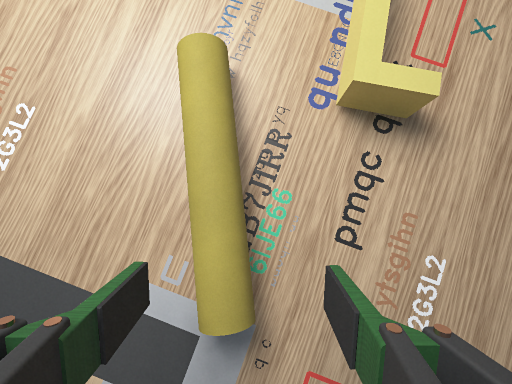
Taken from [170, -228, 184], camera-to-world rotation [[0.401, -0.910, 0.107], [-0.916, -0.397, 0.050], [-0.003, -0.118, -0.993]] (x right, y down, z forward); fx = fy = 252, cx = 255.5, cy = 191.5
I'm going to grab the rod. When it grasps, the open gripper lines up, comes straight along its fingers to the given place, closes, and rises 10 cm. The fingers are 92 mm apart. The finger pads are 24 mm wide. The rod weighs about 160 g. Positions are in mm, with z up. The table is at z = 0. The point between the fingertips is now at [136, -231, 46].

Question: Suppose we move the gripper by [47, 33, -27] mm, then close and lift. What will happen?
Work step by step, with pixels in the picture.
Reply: Open fingertips: [154, 184] and [293, 186]
Their height above the table: 19 mm
Way in: clear.
The fingers overlap it by 20 mm from their tips.
Width at the pads: 36 mm
Once gripped, the pads press on it about 15° from head-on.
Weight: about 160 g
Center of mass: [214, 178]
The pads can hold that.
Answer: It's held firmly, and lifts cleanly.

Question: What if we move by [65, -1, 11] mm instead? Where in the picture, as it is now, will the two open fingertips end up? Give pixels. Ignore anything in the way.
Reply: [198, 169] and [379, 172]

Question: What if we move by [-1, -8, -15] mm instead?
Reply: [172, 283] and [329, 286]

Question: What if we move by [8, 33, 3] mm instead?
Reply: [97, 244] and [273, 247]
